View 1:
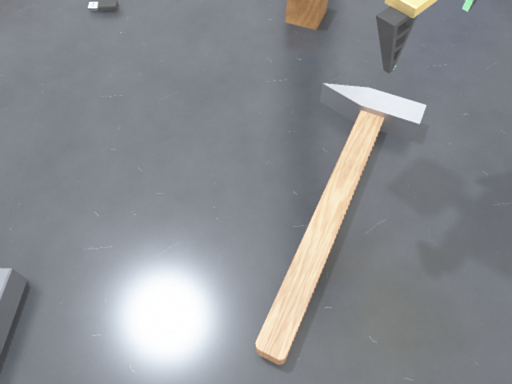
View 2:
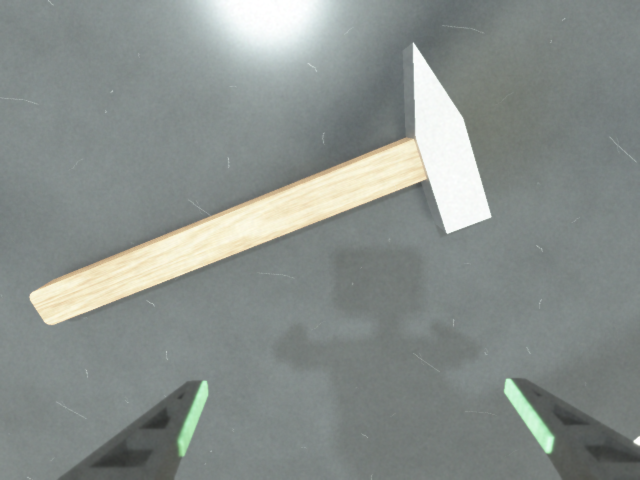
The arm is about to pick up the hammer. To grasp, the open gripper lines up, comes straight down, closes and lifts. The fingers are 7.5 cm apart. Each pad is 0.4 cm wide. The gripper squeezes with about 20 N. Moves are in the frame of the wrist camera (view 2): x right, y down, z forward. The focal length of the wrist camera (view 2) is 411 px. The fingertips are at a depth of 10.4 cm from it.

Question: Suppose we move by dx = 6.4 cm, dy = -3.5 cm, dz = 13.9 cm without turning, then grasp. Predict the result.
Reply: The fingers miss it, and close on air.
